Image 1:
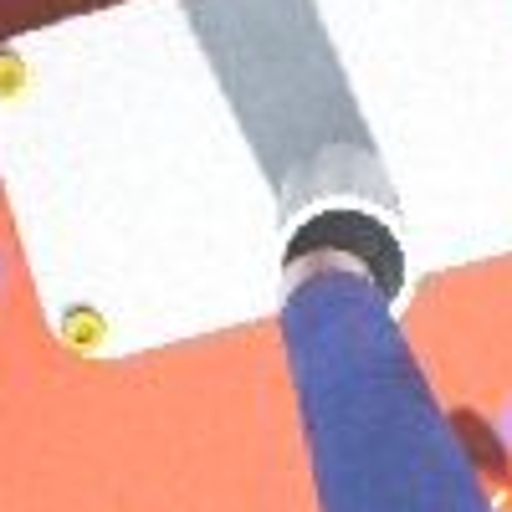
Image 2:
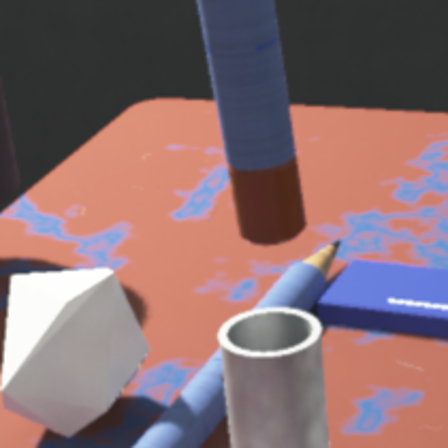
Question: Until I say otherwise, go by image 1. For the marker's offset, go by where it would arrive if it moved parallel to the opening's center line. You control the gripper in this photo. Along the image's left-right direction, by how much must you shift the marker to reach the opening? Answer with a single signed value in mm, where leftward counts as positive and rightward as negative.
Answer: -2 mm
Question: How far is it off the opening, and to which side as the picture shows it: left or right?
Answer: 2 mm to the left
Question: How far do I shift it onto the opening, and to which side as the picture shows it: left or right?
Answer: 2 mm to the right
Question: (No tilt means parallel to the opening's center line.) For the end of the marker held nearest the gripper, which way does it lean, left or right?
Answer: right
